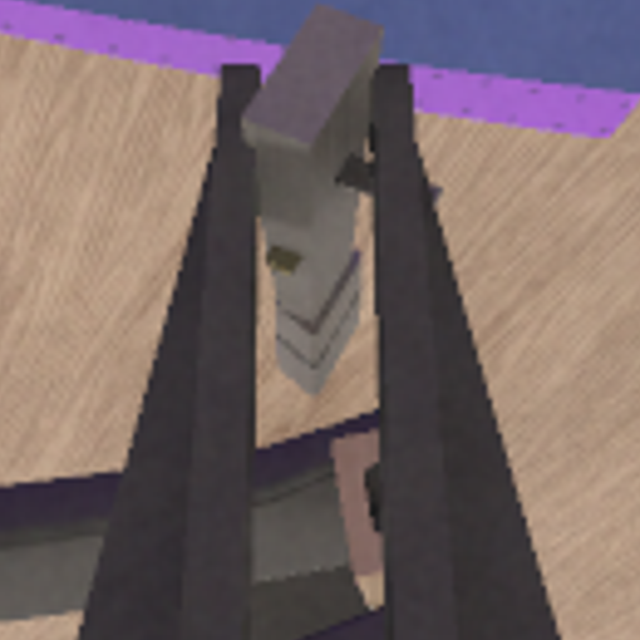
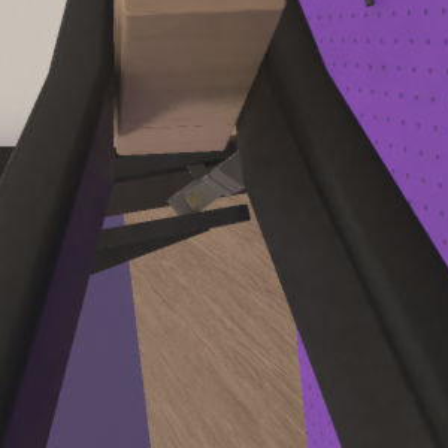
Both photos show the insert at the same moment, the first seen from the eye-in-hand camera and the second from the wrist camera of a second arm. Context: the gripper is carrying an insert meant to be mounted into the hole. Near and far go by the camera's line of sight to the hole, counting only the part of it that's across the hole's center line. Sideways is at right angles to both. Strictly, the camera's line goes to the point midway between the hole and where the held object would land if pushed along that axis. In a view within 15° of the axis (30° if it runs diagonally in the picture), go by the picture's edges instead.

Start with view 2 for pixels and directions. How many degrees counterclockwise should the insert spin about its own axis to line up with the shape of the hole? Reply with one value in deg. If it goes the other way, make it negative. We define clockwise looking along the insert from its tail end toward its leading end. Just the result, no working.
33.8

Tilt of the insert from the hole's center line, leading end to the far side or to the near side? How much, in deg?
7.7° to the near side

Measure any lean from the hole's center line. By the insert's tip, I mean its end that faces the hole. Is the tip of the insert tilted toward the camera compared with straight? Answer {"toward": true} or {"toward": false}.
{"toward": true}

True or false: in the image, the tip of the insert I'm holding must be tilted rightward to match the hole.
False

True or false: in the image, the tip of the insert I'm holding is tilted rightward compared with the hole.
True

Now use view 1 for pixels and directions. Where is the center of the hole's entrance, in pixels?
(396, 496)

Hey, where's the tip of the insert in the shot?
(315, 349)

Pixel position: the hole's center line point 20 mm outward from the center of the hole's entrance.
(361, 395)

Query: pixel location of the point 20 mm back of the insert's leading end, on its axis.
(314, 235)

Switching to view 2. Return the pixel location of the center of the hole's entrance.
(168, 118)

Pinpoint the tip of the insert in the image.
(252, 162)

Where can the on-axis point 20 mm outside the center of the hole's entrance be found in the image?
(159, 162)

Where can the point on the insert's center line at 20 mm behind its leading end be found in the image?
(223, 179)

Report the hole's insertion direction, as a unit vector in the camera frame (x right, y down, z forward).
[0.02, -0.40, -0.92]

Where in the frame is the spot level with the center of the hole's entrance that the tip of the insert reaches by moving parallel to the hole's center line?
(262, 142)

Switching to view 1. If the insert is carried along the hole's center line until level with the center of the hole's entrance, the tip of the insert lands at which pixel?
(331, 394)

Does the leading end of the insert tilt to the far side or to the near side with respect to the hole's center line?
far side

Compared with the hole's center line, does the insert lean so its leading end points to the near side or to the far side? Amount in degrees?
4.8° to the far side

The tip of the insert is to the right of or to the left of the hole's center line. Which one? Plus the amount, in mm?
2.5 mm left

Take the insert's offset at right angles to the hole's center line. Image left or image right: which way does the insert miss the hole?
Image left
